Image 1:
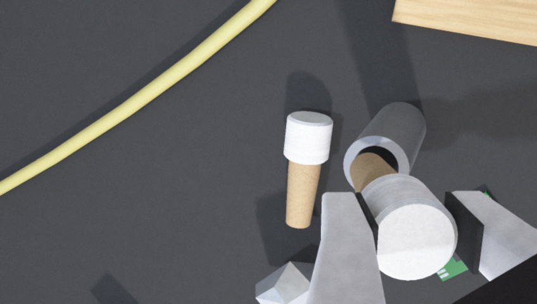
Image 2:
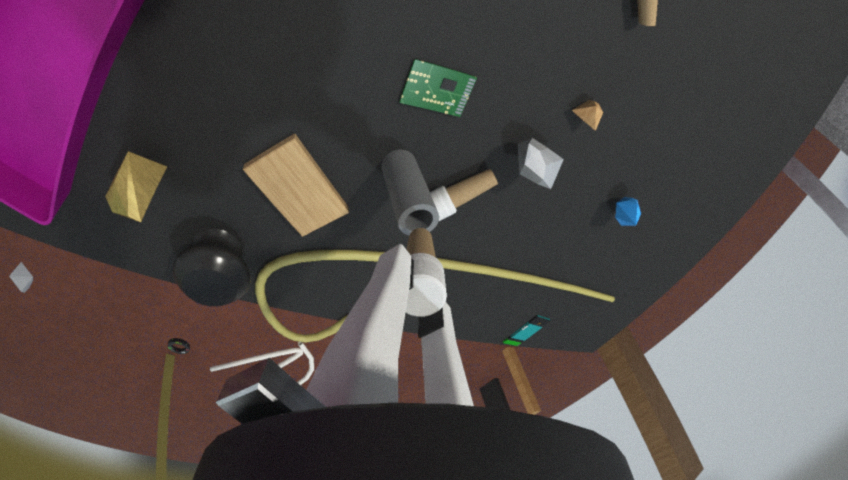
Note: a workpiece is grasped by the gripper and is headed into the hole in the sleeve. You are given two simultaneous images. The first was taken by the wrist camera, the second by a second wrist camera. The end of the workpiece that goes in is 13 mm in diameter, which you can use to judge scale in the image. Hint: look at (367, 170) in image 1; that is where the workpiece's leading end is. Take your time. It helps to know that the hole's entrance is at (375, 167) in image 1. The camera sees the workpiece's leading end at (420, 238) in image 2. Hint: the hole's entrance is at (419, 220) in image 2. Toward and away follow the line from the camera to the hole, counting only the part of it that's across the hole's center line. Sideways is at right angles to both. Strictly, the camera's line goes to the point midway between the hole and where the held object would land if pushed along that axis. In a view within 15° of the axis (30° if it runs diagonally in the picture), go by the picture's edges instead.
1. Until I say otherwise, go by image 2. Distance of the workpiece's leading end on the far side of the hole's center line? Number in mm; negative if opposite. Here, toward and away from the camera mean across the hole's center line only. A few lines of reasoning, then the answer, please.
Image 2: tip at (420, 238), hole at (419, 220)
Image 1: tip at (367, 170), hole at (375, 167)
Let g be the gap along the axis, d the offset away from image 2's camera, and s the offset to the right in image 2
s ≈ -2.2 mm
In image 2 it looks 7.7 mm out along the axis: 0.69 g + 0.72 d + 0.01 s = 7.7
In image 1 it looks -1.5 mm across the axis (right is positive): -0.99 d + 0.15 s = -1.5
Solving: g = 10.0 mm, d = 1.2 mm
=> 1.2
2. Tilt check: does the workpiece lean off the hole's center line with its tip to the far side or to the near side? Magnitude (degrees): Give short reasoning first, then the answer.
If it were straight, the workpiece would be seen about 46° from end-on
It's seen about 26° from end-on
Its back end leans 46 - 26 = 20° to the near side, so its tip points to the far side
=> far side, 20 degrees
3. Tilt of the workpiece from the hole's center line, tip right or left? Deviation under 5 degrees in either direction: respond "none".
right
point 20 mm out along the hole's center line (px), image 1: (361, 190)
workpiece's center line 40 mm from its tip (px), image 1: (404, 228)
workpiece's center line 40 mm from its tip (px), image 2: (420, 287)
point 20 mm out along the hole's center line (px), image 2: (429, 250)
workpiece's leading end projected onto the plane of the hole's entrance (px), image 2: (415, 224)
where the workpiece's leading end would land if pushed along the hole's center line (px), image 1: (374, 159)
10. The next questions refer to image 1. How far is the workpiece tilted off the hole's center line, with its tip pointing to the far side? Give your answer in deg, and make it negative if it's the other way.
12
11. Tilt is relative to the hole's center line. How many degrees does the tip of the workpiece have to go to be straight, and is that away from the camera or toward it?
12°, toward the camera
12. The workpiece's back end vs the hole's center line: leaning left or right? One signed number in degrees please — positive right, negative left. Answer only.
19
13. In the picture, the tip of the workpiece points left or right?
left
